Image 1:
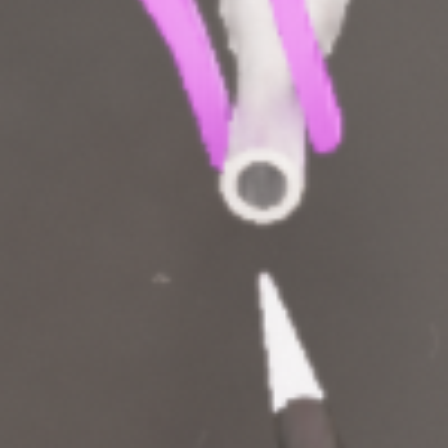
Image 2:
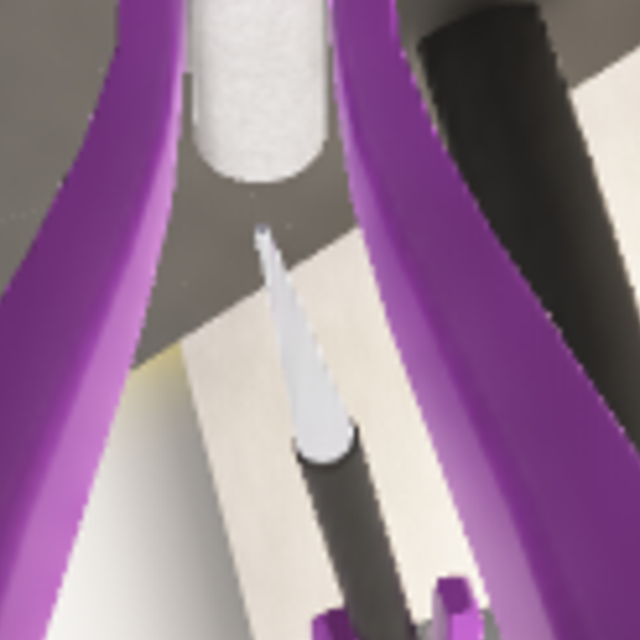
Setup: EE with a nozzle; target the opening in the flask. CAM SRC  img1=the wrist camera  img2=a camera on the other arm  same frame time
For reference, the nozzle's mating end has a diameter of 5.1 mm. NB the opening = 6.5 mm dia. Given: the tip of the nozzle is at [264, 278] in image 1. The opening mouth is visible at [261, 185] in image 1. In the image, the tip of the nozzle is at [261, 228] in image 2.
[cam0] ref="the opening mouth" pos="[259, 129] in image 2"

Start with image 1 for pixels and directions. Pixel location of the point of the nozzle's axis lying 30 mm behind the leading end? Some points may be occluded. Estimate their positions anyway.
[303, 420]

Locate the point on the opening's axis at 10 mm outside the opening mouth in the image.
[257, 223]

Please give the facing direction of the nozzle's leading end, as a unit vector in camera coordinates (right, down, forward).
[-0.20, -0.52, 0.83]

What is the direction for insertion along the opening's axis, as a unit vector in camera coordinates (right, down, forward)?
[-0.02, -0.55, 0.84]

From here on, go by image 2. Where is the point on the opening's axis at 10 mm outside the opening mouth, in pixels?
[261, 219]

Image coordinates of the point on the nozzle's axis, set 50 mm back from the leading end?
[361, 555]

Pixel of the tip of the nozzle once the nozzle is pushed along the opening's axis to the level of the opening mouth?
[257, 87]

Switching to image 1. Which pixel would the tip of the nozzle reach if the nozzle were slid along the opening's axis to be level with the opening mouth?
[270, 214]

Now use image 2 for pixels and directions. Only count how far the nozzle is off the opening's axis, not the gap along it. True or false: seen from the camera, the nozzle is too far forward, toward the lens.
False

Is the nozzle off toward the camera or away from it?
away

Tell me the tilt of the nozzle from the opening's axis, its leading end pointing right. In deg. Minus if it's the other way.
-10

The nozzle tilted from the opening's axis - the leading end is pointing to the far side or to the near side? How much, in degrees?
Near side, 2°

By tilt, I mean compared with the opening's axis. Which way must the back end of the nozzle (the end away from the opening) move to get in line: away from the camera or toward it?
Toward it

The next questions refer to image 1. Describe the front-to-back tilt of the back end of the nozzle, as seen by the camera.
Leaning toward the camera

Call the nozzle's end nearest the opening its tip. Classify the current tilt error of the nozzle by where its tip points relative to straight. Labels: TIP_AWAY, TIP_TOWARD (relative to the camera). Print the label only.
TIP_AWAY
